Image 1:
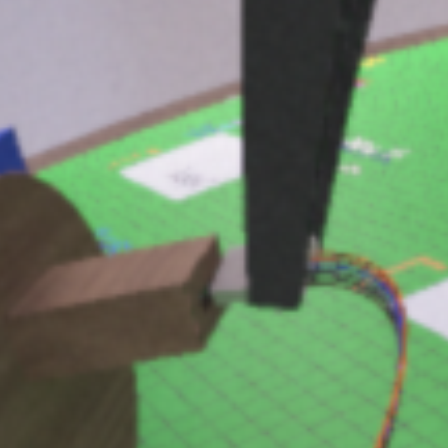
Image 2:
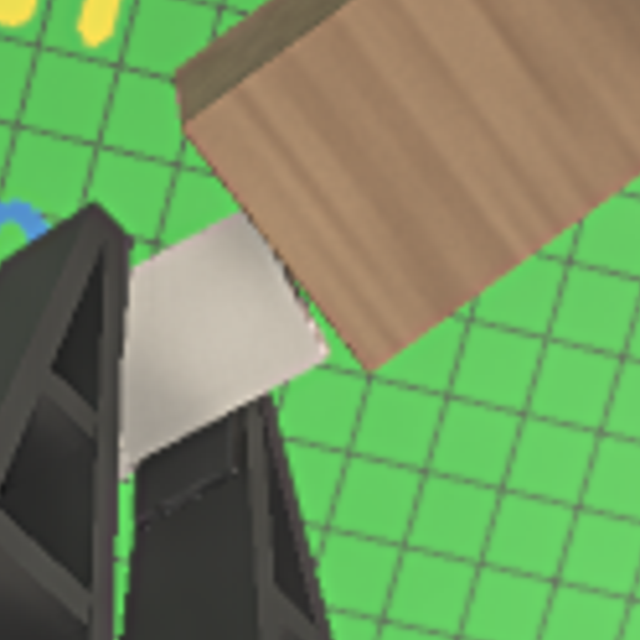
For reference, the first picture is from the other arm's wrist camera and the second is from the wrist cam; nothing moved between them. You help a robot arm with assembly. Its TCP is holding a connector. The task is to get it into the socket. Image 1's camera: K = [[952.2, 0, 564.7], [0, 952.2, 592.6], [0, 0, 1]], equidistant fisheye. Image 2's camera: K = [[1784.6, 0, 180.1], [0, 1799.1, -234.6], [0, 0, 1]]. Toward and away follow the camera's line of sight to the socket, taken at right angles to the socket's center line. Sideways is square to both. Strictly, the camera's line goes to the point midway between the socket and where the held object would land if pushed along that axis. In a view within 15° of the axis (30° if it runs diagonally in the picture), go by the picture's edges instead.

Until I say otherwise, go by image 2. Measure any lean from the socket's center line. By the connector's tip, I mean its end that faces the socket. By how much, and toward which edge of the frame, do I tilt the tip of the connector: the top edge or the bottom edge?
8° toward the top edge
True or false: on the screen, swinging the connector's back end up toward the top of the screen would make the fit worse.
True
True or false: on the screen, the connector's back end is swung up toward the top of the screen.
True
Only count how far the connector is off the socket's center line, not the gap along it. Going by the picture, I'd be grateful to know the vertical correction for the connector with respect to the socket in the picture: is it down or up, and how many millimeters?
Up, 6 mm
